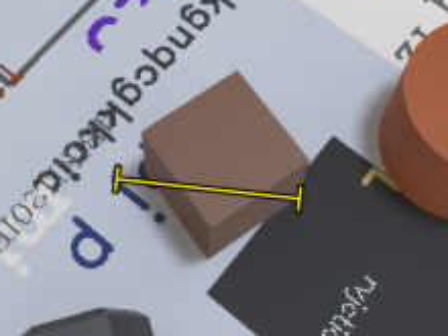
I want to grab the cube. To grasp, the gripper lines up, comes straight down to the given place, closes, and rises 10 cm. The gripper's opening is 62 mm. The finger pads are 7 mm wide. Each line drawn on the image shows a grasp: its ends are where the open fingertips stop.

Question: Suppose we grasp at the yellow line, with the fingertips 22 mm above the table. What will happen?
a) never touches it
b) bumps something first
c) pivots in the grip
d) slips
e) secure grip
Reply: d
